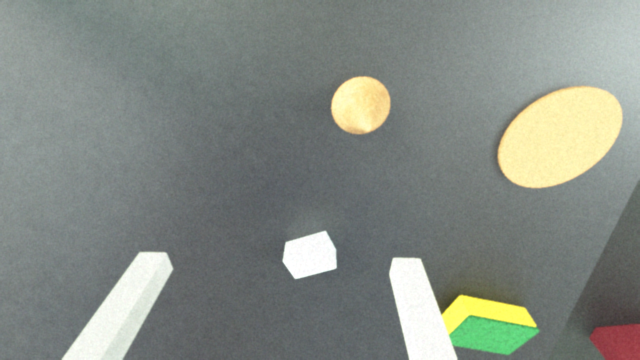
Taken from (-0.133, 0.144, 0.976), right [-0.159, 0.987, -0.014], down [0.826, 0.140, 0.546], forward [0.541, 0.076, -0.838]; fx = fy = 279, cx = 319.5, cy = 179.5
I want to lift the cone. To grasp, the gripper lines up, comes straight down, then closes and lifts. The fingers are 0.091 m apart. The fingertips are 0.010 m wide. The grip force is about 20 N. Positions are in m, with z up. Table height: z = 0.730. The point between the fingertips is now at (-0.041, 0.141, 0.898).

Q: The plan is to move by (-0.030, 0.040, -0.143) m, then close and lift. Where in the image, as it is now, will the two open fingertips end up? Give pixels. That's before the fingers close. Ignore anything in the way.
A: (300, 99) and (414, 101)

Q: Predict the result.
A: It slips out as the fingers close.

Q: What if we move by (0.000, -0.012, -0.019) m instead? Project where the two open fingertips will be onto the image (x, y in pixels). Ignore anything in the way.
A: (164, 223) and (358, 228)

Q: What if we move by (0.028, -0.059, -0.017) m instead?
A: (72, 256) and (253, 260)

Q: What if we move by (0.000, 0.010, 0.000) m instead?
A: (195, 262) and (414, 267)

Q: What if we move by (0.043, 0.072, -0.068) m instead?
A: (324, 237) and (451, 240)

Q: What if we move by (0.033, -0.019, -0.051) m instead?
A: (184, 227) and (330, 230)
